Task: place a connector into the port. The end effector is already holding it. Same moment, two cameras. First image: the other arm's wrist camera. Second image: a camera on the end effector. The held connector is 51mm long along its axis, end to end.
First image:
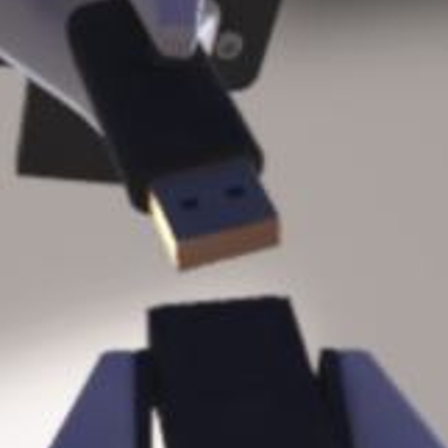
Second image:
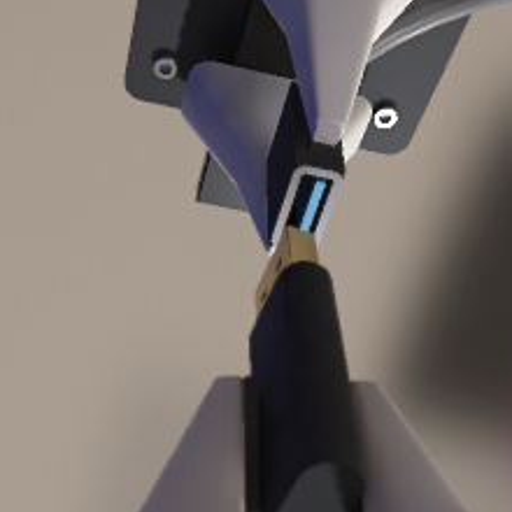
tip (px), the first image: (229, 245)
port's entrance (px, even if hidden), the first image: (215, 325)
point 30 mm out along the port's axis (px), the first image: (172, 159)
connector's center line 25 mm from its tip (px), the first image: (168, 120)
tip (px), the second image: (283, 264)
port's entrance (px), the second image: (305, 211)
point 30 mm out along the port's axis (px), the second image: (315, 348)
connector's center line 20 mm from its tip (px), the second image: (293, 345)
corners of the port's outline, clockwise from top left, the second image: (302, 172), (334, 179), (309, 248), (278, 242)
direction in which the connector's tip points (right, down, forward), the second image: [0.01, -0.67, 0.74]
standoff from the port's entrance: 9.5 mm
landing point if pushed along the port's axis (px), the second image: (282, 224)
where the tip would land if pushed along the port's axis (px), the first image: (245, 303)
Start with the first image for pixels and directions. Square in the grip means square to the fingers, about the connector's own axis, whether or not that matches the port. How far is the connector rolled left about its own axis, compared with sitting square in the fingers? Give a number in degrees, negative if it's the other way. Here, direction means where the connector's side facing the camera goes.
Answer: 19
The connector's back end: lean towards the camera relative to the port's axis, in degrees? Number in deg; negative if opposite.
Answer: 2
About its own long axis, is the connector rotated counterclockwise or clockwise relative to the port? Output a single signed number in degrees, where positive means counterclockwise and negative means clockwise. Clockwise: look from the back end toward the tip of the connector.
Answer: -7
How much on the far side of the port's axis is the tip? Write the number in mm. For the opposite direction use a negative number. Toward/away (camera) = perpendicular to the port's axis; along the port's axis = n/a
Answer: -1.9
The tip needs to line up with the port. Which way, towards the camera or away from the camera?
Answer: away
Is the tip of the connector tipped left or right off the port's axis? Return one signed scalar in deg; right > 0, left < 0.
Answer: 7
